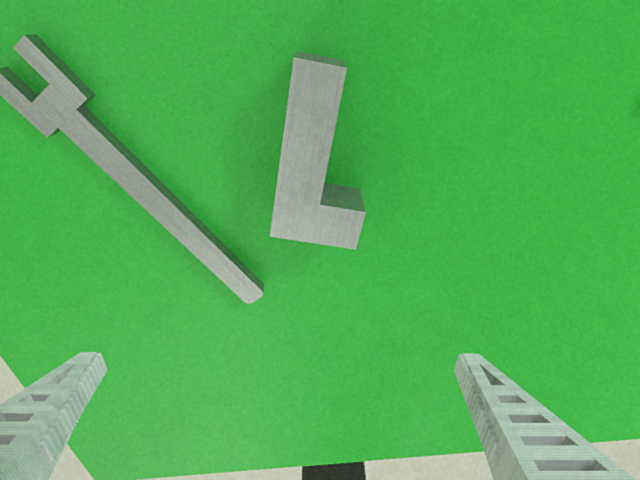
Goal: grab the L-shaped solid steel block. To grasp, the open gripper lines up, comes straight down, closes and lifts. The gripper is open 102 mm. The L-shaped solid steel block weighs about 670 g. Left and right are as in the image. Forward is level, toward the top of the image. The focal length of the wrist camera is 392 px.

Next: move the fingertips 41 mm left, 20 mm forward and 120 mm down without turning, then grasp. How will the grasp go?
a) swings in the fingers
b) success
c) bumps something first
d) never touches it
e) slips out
c
